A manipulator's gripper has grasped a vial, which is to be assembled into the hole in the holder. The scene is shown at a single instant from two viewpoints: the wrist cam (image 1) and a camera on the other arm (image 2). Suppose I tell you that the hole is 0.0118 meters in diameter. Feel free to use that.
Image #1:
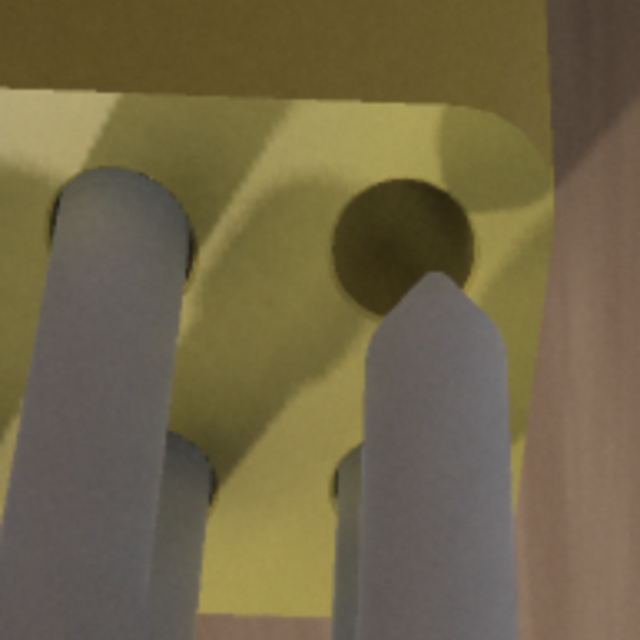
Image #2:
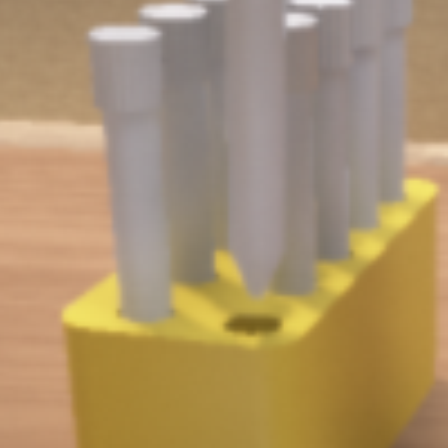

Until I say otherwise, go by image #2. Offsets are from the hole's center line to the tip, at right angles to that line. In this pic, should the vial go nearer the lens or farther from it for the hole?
Farther

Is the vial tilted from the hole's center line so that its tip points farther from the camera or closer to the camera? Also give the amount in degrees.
1° farther

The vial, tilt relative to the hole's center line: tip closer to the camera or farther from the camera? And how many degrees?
1° farther
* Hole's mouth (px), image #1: [403, 255]
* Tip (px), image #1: [435, 288]
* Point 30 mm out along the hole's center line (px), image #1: [396, 517]
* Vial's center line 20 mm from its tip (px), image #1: [436, 455]
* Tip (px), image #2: [256, 296]
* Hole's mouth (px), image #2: [253, 323]
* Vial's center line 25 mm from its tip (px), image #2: [256, 173]
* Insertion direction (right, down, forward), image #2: [-0.03, 0.88, 0.48]
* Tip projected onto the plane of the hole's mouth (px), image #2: [258, 328]
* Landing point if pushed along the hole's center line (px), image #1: [435, 233]
